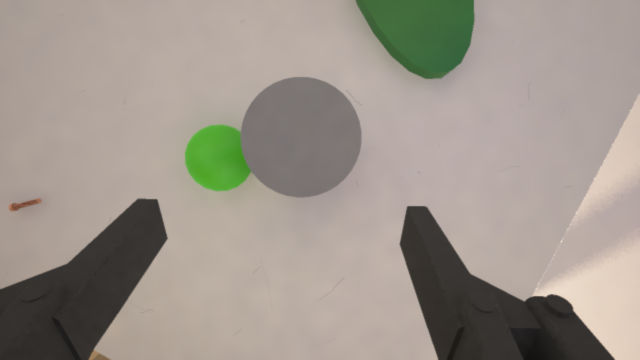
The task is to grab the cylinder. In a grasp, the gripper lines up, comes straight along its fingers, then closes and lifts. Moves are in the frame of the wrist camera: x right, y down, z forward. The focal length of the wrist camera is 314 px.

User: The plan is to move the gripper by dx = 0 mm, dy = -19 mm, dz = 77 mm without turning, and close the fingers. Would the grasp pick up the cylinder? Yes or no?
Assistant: Yes

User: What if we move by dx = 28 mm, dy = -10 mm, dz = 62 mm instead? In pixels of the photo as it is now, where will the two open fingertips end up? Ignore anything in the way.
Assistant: [277, 184] and [424, 188]

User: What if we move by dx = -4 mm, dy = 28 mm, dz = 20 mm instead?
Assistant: [180, 286] and [379, 291]
